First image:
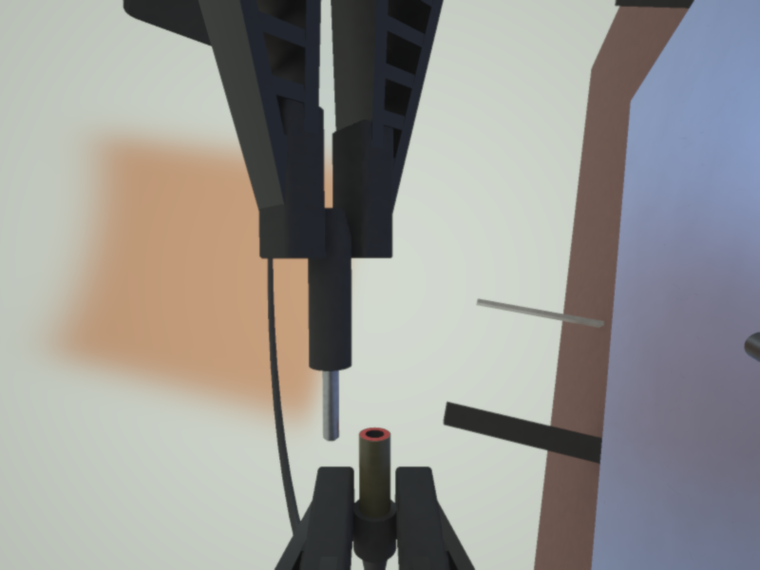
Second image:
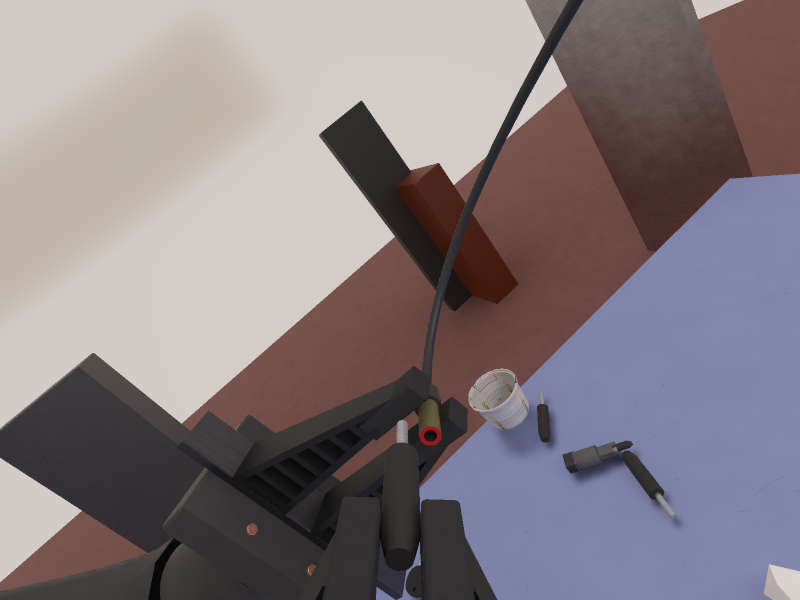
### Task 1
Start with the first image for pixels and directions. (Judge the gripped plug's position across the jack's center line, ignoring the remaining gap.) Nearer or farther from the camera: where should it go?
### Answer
farther
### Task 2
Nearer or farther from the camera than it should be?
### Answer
nearer
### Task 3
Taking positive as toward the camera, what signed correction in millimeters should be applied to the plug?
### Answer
-2.4 mm
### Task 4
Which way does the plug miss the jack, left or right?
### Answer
left
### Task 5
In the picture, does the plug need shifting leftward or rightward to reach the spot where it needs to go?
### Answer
It needs shifting rightward.
